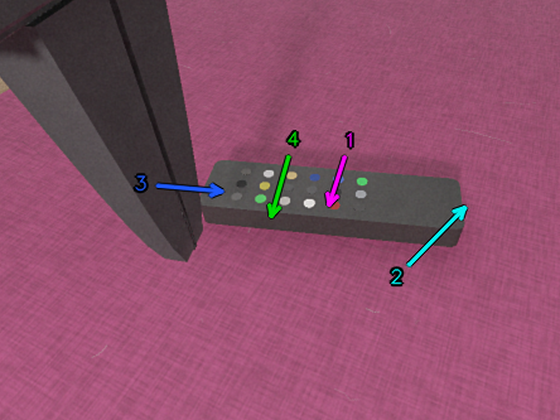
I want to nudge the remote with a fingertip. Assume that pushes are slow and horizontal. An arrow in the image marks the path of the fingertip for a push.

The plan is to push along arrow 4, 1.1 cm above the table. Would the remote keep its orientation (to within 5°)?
No
